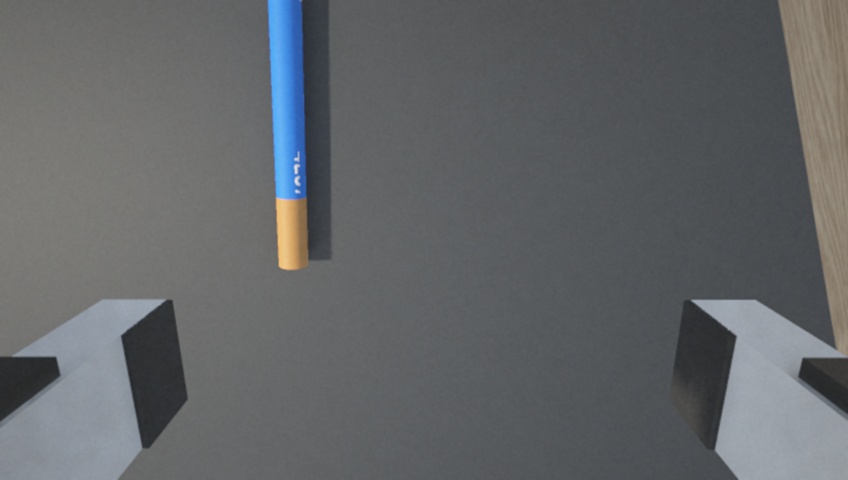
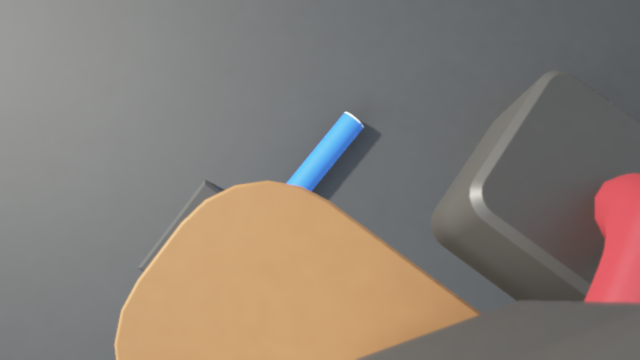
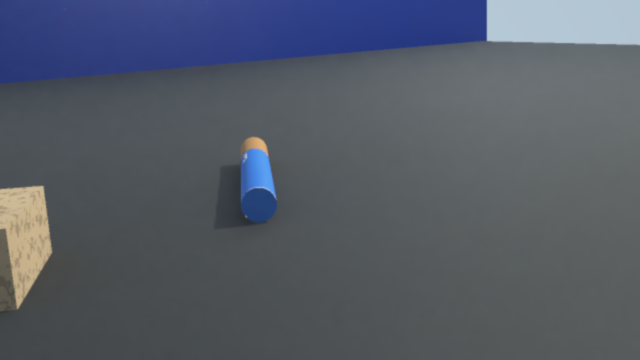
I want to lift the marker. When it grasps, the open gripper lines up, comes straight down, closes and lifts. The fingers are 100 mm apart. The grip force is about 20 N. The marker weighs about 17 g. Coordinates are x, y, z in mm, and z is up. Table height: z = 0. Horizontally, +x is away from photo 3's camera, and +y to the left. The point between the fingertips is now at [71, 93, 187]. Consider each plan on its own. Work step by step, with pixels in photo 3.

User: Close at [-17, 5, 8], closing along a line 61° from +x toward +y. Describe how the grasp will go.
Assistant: Open fingertips: [179, 198] and [371, 216]
Their height above the table: 8 mm
Way in: clear.
The fingers overlap it by 8 mm from their tips.
They meet a corner or a slope.
That's too steep for friction to hold.
Answer: It slips out as the fingers close.

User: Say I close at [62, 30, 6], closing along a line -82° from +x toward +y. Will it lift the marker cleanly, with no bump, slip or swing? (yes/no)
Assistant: Open fingertips: [138, 183] and [324, 168]
Their height above the table: 6 mm
Way in: clear.
The fingers overlap it by 10 mm from their tips.
Width at the pads: 16 mm
Once gripped, the pads press on it head-on.
Weight: about 17 g
Center of mass: [255, 173], 9 mm horizontally from the middle of where it's gripped
The pads can hold that.
Answer: yes

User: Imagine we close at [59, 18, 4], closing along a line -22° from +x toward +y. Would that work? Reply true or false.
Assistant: Open fingertips: [207, 202] and [292, 161]
Their height above the table: 4 mm
Way in: clear.
The fingers overlap it by 12 mm from their tips.
Width at the pads: 75 mm
Once gripped, the pads press on it head-on.
Weight: about 17 g
Center of mass: [255, 173], 8 mm horizontally from the middle of where it's gripped
The pads can hold that.
Answer: true

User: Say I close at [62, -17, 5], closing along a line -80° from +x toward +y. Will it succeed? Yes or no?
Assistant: Open fingertips: [226, 181] and [409, 165]
Their height above the table: 5 mm
Way in: clear.
The fingers overlap it by 11 mm from their tips.
Width at the pads: 15 mm
Once gripped, the pads press on it head-on.
Weight: about 17 g
Center of mass: [255, 173], 1 mm horizontally from the middle of where it's gripped
The pads can hold that.
Answer: Yes
